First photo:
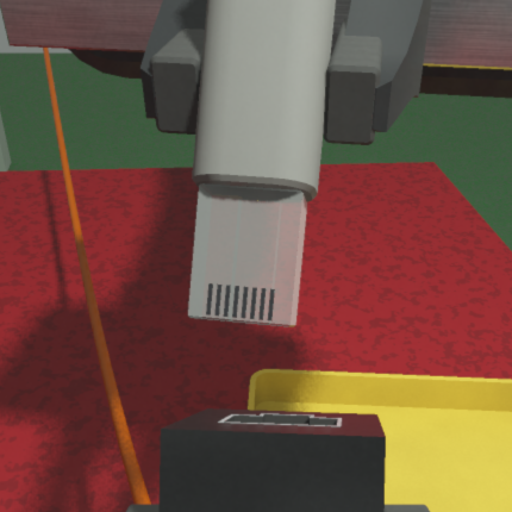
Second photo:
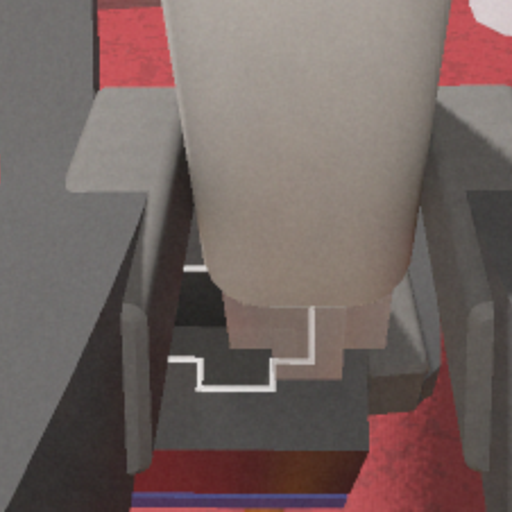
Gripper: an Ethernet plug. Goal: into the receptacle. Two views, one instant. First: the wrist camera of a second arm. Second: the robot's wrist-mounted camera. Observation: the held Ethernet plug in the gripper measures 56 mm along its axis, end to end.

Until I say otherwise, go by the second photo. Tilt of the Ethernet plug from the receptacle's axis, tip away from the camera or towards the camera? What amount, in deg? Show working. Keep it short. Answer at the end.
Tip at (307, 305)
30 mm back along its center line: (307, 119)
If it were straight, that would be at (345, 134)
The difference has a component of 9.2 px away from the camera
At about 15.8 px/mm, that's 9.2 / 15.8 = 0.6 mm
Its tail end leans asin(0.6 / 30) = 1° that way, so its tip points towards the camera
Final answer: 1° towards
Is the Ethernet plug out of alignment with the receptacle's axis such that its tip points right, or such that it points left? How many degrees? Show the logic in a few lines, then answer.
Tip at (307, 305)
30 mm back along its center line: (307, 119)
If it were straight, that would be at (345, 134)
The difference has a component of 40.2 px left
At about 17.11 px/mm, that's 40.2 / 17.11 = 2.3 mm
Its tail end leans asin(2.3 / 30) = 4° that way, so its tip points right
Final answer: 4° right
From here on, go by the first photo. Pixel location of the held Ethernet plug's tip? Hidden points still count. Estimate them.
(243, 322)
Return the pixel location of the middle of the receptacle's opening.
(282, 420)
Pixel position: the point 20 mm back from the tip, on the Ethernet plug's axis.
(259, 148)
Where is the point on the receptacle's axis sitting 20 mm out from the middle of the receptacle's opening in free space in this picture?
(286, 240)
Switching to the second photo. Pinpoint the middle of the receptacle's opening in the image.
(237, 314)
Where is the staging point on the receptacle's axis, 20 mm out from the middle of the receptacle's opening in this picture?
(246, 223)
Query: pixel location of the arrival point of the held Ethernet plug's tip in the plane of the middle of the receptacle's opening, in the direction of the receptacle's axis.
(298, 348)
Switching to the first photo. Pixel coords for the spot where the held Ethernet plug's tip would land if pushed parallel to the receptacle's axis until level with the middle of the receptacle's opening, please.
(241, 416)
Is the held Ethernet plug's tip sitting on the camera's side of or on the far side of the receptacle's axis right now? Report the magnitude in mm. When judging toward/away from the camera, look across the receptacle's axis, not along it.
3.4 mm to the far side
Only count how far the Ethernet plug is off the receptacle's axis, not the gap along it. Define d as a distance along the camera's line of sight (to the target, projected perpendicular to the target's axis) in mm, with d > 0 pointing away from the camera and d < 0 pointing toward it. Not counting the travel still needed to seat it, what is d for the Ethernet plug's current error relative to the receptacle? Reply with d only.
3.4
